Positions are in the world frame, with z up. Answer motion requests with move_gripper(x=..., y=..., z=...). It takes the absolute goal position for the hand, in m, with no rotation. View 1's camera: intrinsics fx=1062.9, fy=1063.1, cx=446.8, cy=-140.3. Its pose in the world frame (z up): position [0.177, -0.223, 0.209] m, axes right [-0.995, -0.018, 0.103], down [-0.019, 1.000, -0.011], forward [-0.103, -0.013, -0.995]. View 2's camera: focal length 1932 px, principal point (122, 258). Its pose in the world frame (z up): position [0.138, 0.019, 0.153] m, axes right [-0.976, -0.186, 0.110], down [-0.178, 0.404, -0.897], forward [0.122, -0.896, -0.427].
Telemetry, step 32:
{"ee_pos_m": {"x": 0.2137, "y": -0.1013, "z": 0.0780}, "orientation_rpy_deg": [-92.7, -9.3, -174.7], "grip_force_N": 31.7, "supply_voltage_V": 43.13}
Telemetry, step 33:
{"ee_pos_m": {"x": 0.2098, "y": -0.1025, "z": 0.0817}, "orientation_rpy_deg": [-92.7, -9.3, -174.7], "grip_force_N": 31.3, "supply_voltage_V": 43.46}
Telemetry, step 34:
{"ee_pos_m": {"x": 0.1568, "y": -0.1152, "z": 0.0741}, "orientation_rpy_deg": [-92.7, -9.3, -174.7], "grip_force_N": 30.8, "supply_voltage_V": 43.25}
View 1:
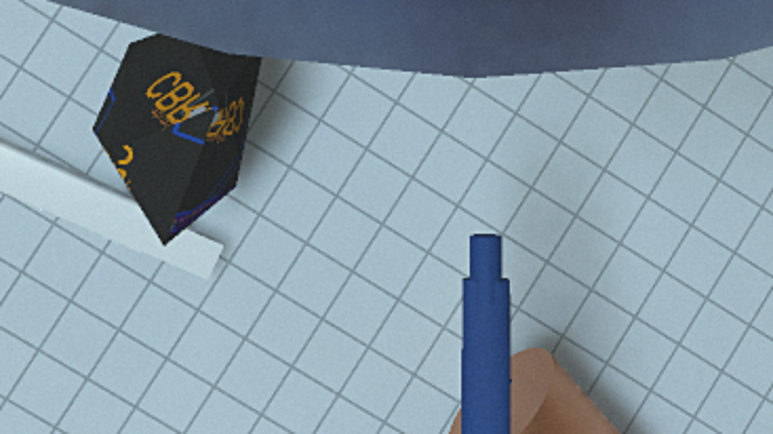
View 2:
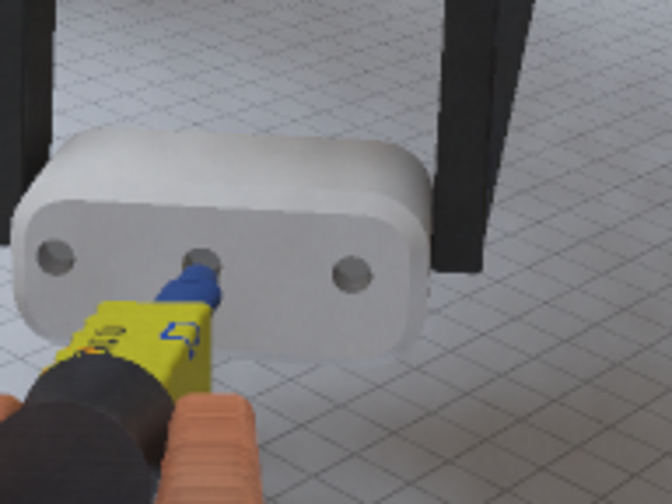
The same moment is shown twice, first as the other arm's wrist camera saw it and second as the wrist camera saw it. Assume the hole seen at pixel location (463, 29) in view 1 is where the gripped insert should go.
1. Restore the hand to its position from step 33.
move_gripper(x=0.2098, y=-0.1025, z=0.0817)

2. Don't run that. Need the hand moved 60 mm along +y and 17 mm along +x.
move_gripper(x=0.1738, y=-0.0552, z=0.0741)
